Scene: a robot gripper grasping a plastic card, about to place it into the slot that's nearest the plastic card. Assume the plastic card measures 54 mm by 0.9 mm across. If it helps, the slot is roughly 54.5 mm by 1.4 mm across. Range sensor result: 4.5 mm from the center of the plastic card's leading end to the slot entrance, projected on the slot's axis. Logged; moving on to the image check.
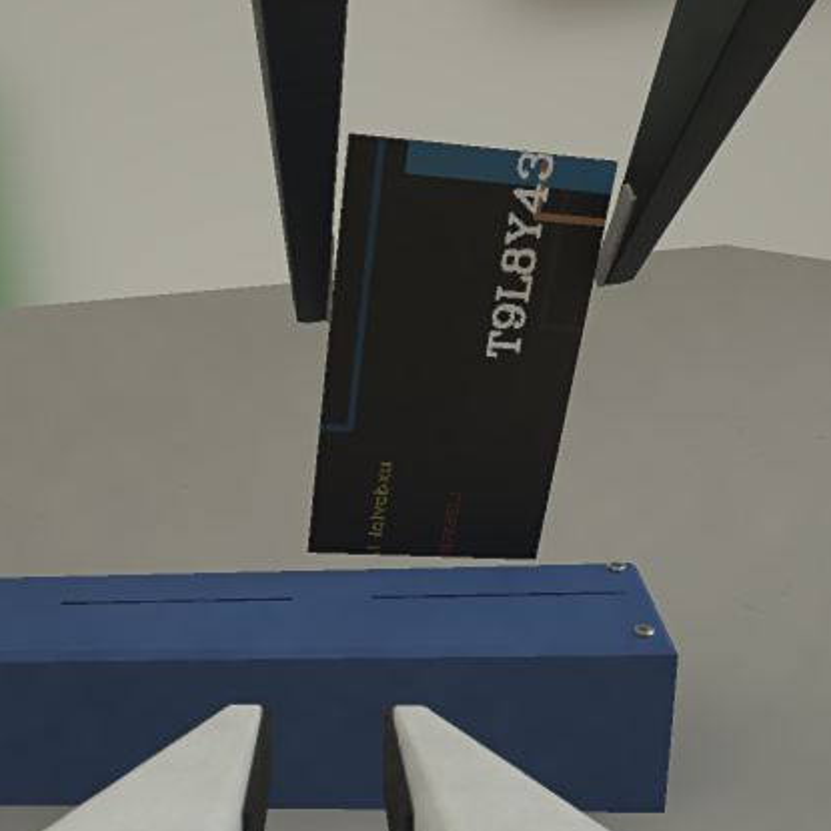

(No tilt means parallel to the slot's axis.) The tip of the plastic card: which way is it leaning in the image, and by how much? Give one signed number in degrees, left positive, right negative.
10°
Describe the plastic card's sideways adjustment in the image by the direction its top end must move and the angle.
Left, 10°
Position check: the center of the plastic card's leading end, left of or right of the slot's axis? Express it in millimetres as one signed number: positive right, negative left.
-15.9
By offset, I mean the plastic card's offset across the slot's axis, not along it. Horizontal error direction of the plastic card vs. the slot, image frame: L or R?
L
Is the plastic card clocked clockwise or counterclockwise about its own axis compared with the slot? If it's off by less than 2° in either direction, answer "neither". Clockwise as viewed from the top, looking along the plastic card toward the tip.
Counterclockwise
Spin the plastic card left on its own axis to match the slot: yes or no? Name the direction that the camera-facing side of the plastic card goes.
Yes
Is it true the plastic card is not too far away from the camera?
No
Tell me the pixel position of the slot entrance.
(496, 595)
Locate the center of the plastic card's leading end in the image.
(423, 556)
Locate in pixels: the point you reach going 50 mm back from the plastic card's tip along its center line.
(457, 336)
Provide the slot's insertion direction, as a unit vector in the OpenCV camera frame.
[0.08, 0.91, 0.40]
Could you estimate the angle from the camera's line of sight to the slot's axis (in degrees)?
65°
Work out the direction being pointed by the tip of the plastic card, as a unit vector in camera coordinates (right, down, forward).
[-0.09, 0.90, 0.42]
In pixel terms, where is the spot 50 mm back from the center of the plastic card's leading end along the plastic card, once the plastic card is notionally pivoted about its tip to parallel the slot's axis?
(416, 335)
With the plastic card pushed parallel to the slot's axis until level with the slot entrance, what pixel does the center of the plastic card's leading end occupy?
(424, 574)
